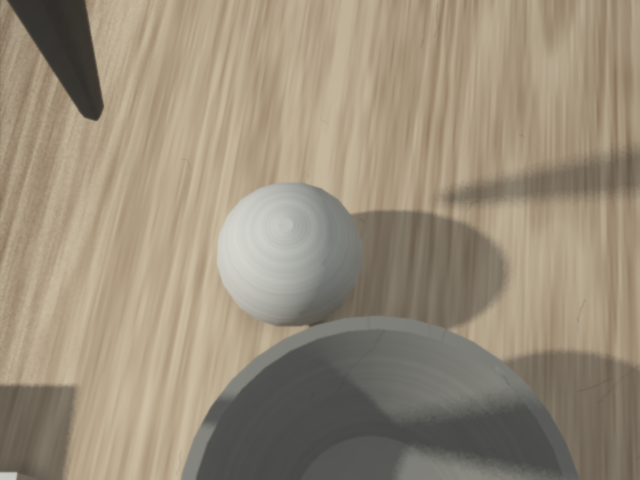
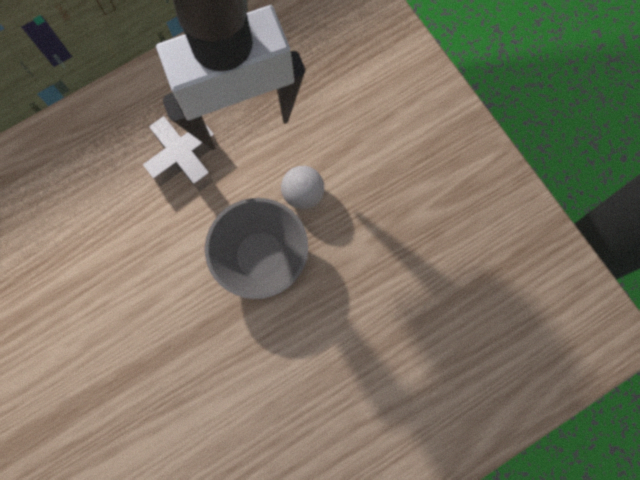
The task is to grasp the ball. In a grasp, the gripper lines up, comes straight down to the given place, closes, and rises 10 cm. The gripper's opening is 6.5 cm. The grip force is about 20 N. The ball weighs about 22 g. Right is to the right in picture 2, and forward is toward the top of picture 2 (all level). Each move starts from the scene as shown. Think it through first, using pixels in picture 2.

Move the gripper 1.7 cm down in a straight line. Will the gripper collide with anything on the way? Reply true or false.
Path of the gripper's tip: (249, 134) to (251, 142)
Height above the table: 6.7 cm to 4.9 cm
Nothing is in the way.
Answer: false

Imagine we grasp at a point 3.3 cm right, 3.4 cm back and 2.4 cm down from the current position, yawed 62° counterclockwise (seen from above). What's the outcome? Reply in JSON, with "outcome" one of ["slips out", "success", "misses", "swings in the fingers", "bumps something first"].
Open fingertips: (282, 212) and (291, 146)
Their height above the table: 4.3 cm
Way in: clear.
Between the pads: nothing. They close 0.5 cm short of it.
Answer: {"outcome": "misses"}
